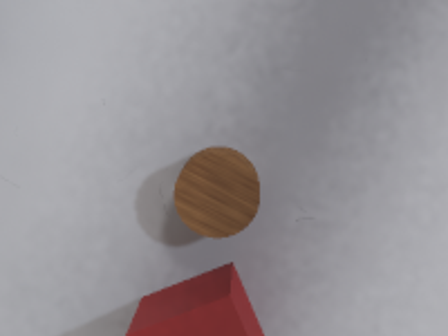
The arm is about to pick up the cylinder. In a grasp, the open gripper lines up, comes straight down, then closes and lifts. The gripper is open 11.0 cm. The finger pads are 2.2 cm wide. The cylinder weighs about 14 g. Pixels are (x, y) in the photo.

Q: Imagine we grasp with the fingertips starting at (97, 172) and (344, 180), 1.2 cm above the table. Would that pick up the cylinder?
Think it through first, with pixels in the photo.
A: Way in: clear.
The fingers overlap it by 0.9 cm from their tips.
Width at the pads: 3.6 cm
Once gripped, the pads press on it head-on.
Weight: about 14 g
Center of mass: (218, 191), 0.7 cm horizontally from the middle of where it's gripped
The pads can hold that.
Answer: Yes
